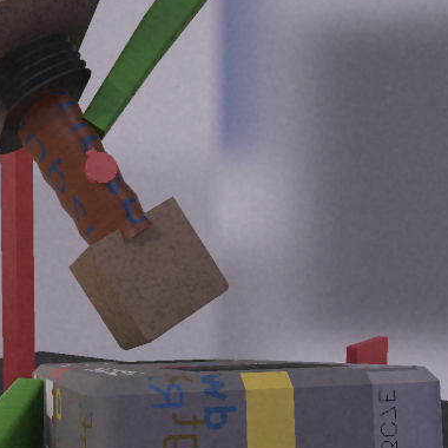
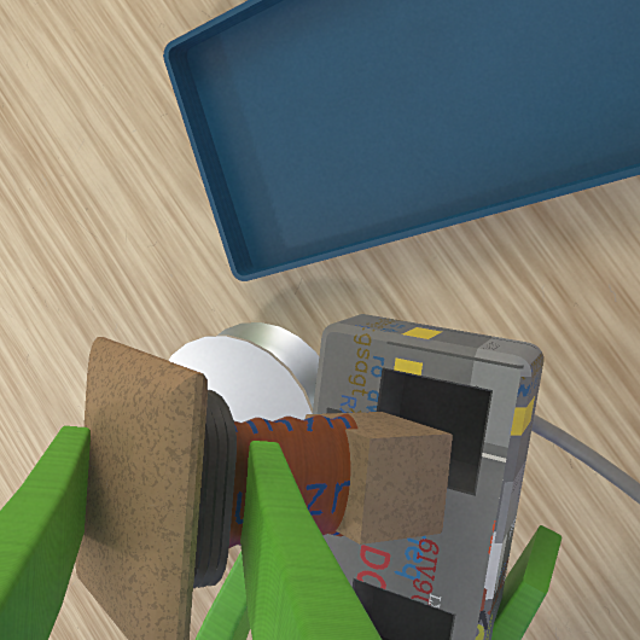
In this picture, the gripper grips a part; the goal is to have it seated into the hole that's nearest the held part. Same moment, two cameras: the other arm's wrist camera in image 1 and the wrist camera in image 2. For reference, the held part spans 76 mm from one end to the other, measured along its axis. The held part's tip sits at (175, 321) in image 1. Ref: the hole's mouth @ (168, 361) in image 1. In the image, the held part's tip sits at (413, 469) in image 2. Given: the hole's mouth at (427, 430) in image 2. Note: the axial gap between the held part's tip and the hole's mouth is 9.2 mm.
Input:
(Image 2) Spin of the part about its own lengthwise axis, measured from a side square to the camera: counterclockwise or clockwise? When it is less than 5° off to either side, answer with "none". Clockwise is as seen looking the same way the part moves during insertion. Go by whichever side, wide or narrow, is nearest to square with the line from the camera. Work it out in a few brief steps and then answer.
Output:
Across its tip, its midline runs from (408, 513) to (417, 424)
Square to the camera, that would run from (419, 516) to (406, 423)
So it's rolled about 19° clockwise
Answer: clockwise
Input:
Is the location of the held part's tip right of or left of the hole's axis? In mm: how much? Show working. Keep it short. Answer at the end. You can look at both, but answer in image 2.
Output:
Tip at (413, 469), hole at (427, 430)
Gap along the axis ≈ 9.2 mm
Pushed straight in, it lands at (423, 458)
Its miss has a component of 2.9 px left
Scale that way ≈ 4.28 px/mm
Offset = 2.9 / 4.28 = 0.7 mm
Answer: 0.7 mm left
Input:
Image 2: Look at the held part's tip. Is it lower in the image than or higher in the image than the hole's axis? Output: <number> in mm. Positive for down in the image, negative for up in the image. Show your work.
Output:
Tip at (413, 469), hole at (427, 430)
Gap along the axis ≈ 9.2 mm
Pushed straight in, it lands at (423, 458)
Its miss has a component of 28.8 px down in the image
Scale that way ≈ 4.04 px/mm
Offset = 28.8 / 4.04 = 7.1 mm
Answer: 7.1
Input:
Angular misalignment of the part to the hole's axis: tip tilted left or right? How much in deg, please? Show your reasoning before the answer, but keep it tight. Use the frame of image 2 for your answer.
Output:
Tip at (413, 469)
50 mm back along its center line: (225, 485)
If it were straight, that would be at (334, 548)
The difference has a component of 129.2 px left
At about 4.95 px/mm, that's 129.2 / 4.95 = 26.1 mm
Its tail end leans asin(26.1 / 50) = 31° that way, so its tip points right
Answer: 31° right
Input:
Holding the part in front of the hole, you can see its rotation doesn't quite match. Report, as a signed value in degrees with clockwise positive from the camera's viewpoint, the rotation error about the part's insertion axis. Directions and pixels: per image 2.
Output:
-5 degrees
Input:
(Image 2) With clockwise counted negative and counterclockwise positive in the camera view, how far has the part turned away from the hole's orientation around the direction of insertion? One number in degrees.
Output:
+5°
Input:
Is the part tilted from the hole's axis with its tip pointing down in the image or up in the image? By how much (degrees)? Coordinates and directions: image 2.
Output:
5° down
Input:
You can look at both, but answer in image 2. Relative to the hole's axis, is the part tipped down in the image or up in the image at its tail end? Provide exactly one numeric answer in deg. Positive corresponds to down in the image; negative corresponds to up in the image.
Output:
-5
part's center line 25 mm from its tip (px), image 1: (115, 227)
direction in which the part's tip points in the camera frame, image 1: [0.54, 0.84, 0.05]
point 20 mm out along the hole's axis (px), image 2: (403, 452)
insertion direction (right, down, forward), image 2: [0.53, -0.12, 0.84]
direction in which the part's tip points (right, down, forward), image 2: [0.89, 0.02, 0.45]
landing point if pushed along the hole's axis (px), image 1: (176, 362)
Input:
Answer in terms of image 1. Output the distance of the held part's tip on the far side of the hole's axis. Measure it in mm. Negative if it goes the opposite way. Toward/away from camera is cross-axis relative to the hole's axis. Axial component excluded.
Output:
-6.9
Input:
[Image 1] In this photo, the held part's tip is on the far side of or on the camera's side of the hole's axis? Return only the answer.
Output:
camera's side
